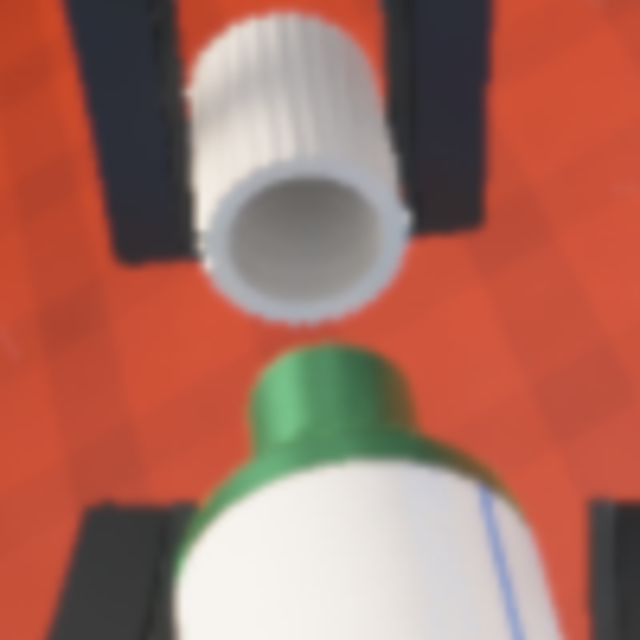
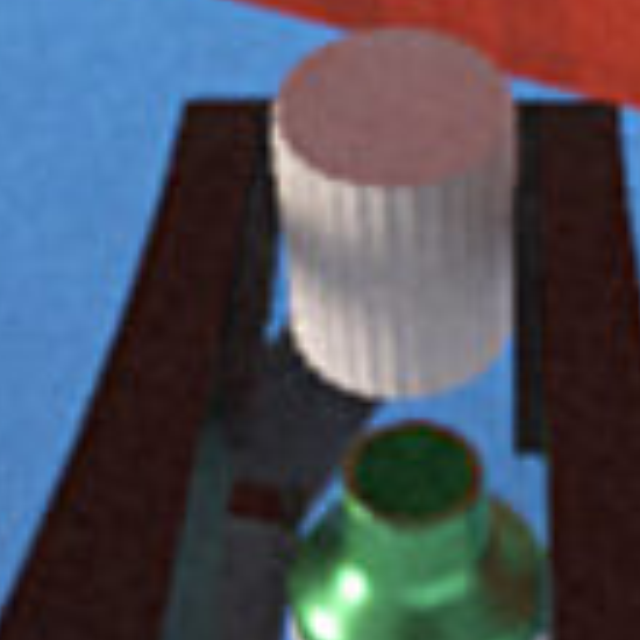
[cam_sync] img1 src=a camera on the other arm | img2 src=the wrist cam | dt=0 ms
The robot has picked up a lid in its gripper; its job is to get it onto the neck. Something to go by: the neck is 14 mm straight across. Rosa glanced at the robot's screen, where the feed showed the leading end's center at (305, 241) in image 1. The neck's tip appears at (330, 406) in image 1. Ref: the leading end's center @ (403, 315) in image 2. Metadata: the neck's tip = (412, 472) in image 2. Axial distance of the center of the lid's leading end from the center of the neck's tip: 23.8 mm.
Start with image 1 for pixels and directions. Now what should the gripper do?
It's lined up and straight, so push it straight on.
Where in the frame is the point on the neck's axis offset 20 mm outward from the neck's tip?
(308, 265)
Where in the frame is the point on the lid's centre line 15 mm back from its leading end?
(291, 152)
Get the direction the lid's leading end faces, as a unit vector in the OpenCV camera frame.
[0.14, 0.48, -0.86]
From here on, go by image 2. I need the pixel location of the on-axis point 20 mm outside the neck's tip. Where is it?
(405, 343)
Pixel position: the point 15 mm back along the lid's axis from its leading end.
(397, 199)
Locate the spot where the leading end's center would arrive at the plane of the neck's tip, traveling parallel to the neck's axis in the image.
(412, 472)
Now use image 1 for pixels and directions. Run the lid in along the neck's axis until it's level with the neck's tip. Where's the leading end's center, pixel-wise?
(330, 406)
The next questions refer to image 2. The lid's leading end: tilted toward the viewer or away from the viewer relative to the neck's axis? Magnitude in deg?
0.0°
